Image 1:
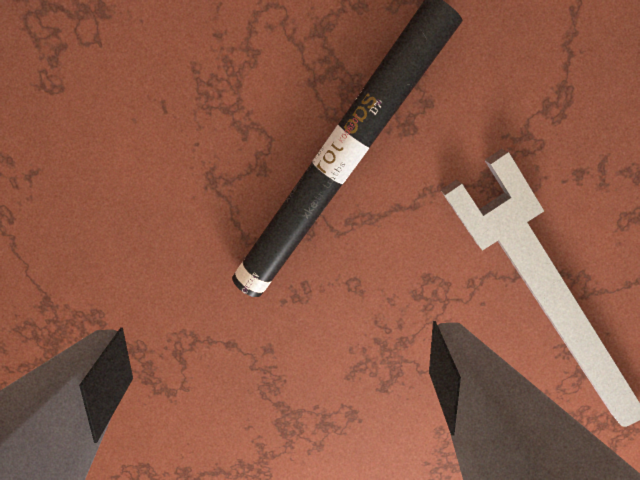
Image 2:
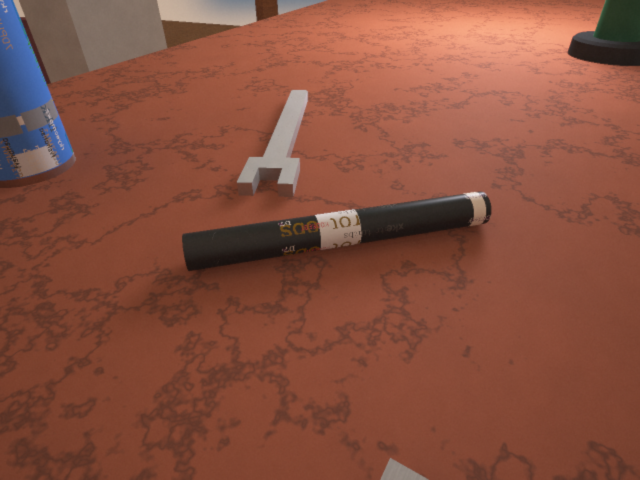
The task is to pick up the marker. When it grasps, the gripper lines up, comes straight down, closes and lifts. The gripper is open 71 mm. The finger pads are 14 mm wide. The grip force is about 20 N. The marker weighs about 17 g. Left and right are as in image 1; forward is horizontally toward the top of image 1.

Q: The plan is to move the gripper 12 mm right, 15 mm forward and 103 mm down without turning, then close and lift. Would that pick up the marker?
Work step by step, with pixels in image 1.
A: Open fingertips: (241, 181) and (407, 177)
Their height above the table: 6 mm
Way in: clear.
The fingers overlap it by 10 mm from their tips.
Width at the pads: 28 mm
Once gripped, the pads press on it head-on.
Weight: about 17 g
Center of mass: (336, 160), 10 mm horizontally from the middle of where it's gripped
The pads can hold that.
Answer: Yes

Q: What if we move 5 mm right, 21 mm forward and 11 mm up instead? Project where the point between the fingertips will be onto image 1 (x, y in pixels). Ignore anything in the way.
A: (299, 293)

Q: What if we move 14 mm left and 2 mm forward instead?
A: (221, 342)

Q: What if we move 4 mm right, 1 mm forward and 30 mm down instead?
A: (301, 287)

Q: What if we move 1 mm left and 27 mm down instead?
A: (284, 295)

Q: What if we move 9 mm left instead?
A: (241, 350)

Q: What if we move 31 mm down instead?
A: (287, 288)

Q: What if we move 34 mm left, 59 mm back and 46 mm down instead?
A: (201, 412)

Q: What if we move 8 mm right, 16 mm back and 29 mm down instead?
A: (314, 338)
